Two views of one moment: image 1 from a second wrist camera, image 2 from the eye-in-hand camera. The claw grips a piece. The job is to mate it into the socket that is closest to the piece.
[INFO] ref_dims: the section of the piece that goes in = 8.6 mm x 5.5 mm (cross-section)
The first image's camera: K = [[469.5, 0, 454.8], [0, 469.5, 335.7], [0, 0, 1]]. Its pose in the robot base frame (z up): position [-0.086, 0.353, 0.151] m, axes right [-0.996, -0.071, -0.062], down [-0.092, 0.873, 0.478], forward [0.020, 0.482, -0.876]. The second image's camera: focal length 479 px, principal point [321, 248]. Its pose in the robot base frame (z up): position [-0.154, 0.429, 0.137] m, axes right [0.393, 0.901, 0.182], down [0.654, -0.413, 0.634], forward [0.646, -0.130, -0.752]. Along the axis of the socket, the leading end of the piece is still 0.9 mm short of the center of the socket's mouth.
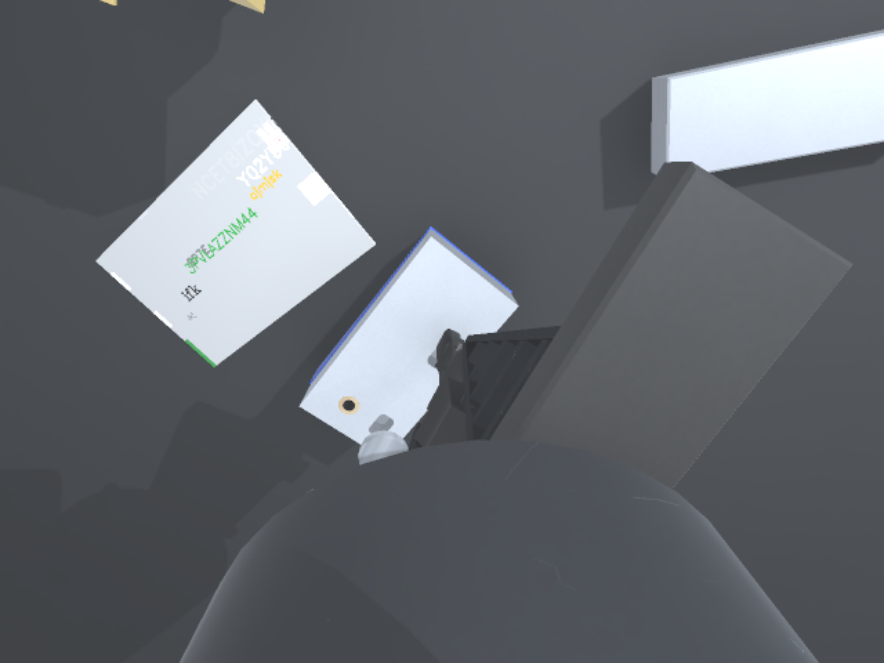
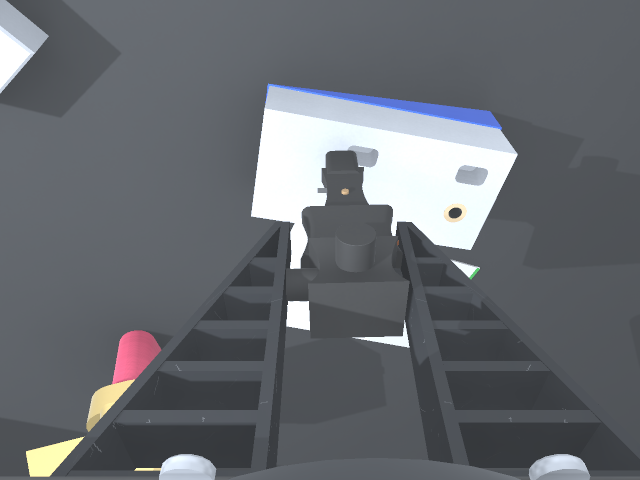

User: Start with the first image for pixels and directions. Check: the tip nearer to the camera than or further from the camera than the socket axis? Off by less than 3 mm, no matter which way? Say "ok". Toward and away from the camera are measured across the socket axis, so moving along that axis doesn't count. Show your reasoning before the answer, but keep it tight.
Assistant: The first image: tip at [448, 341], socket at [440, 356]
The second image: tip at [340, 159], socket at [361, 156]
Let g be the gap along the axis, d the offset away from the first image's camera, and s the offset to the right in the first image
s ≈ 2.8 mm
In the first image it looks -4.5 mm out along the axis: 0.39 g + 0.92 d - 0.02 s = -4.5
In the second image it looks -0.3 mm out along the axis: 0.47 g - 0.3 d - 0.83 s = -0.3
Solving: g = 1.0 mm, d = -5.2 mm
Final answer: Nearer
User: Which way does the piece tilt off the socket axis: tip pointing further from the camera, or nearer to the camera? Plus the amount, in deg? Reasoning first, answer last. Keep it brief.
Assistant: If it were straight, the piece would be seen about 21° from end-on
It's seen about 22° from end-on
Its back end leans 22 - 21 = 1° further from the camera, so its tip points nearer to the camera
Final answer: Nearer, 1°
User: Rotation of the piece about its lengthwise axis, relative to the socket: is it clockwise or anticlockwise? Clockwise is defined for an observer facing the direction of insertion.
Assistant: Anticlockwise
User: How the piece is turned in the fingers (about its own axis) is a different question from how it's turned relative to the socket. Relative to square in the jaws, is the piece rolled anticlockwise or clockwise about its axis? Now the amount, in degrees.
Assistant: Anticlockwise, 1°
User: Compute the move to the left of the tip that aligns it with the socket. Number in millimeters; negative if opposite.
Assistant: 2.8
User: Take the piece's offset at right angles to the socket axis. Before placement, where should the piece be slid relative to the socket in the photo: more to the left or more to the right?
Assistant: It should be slid more to the left.
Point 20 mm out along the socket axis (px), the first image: [442, 384]
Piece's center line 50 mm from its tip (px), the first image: [458, 428]
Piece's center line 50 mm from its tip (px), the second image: [353, 276]
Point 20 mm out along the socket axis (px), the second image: [368, 194]
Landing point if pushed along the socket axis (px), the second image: [340, 157]
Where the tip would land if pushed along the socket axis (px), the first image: [448, 340]
